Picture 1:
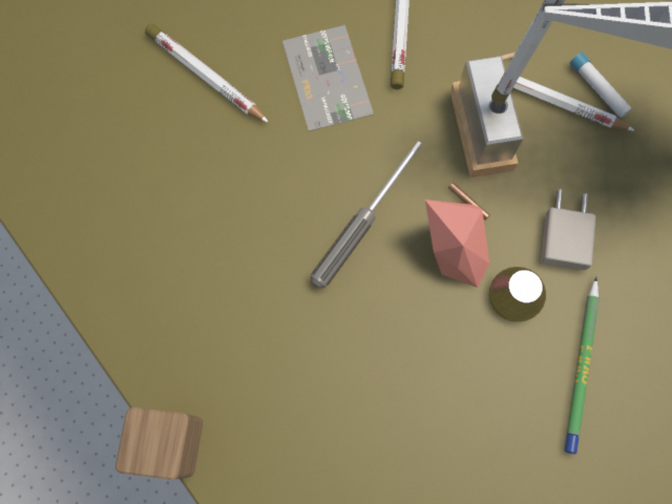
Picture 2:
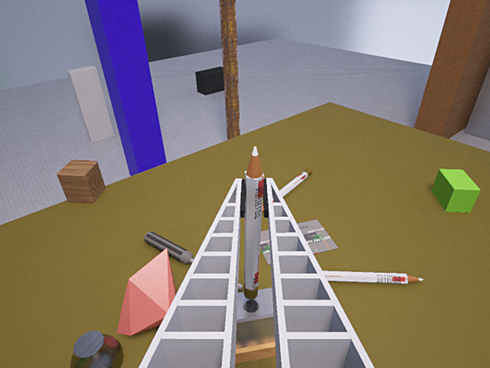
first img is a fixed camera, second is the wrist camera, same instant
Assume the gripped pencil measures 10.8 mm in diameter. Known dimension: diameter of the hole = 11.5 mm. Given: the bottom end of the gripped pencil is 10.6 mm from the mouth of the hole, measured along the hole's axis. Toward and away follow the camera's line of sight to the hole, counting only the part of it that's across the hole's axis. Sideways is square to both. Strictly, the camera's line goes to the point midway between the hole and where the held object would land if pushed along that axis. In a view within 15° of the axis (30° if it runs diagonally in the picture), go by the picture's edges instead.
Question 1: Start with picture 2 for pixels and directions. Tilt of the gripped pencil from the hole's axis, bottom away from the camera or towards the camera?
Away
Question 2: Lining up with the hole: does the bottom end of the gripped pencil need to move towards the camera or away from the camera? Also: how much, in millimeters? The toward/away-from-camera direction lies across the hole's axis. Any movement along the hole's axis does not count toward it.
Towards, 2 mm
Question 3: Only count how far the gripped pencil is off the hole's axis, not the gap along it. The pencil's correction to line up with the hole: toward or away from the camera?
Toward
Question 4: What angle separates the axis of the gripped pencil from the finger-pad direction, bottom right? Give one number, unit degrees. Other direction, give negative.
-2
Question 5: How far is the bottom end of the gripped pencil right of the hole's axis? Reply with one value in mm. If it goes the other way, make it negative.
0
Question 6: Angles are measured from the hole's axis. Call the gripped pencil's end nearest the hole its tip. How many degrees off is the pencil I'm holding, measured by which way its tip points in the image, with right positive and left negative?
-2°
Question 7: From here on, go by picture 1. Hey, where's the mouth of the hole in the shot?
(498, 105)
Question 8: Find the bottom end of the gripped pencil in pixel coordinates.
(498, 98)
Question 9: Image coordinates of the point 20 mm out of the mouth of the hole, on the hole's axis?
(504, 91)
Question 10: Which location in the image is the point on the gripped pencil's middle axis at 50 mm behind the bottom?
(522, 56)
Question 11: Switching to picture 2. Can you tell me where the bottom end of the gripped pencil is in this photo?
(250, 294)
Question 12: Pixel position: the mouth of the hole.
(251, 305)
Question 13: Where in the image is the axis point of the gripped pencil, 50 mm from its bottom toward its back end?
(252, 252)
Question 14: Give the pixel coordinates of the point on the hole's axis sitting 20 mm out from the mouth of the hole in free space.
(250, 288)
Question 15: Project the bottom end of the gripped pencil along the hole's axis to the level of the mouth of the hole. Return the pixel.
(251, 302)
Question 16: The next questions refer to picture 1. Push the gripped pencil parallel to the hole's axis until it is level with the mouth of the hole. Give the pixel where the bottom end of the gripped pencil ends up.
(495, 105)
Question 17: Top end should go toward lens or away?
toward
